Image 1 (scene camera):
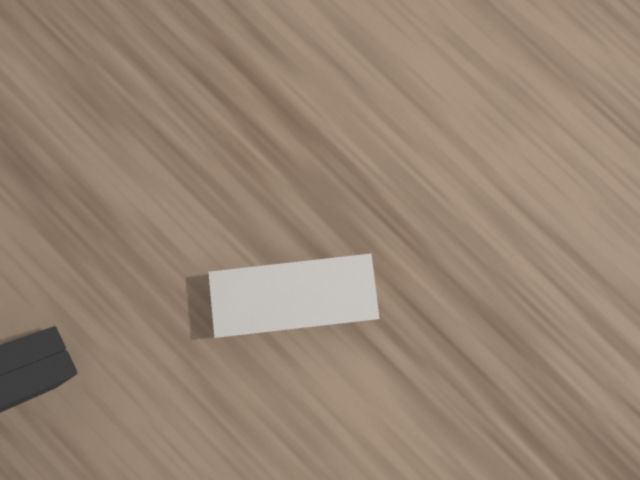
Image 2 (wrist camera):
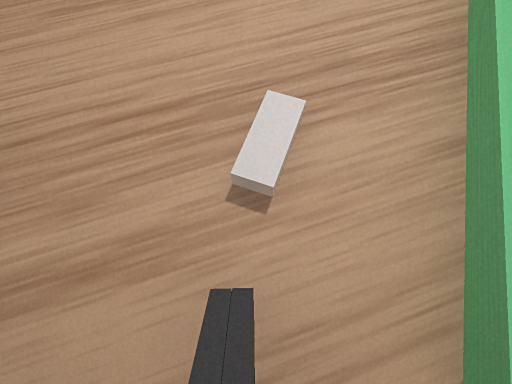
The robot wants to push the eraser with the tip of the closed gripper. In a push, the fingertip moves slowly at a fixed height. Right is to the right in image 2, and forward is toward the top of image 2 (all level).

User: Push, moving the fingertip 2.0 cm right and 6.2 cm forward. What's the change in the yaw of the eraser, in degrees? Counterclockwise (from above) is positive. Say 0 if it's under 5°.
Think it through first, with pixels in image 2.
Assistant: The push goes from (232, 303) to (275, 172).
In image 2, it goes mostly up.
The center of mass is at (270, 141).
The push's line passes right of the center of mass.
Pushing up, right of the center of mass, turns it counterclockwise.
Answer: 12

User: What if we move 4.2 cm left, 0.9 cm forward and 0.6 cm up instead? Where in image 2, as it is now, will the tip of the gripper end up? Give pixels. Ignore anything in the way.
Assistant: (130, 278)

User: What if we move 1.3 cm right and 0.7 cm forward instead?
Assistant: (263, 286)
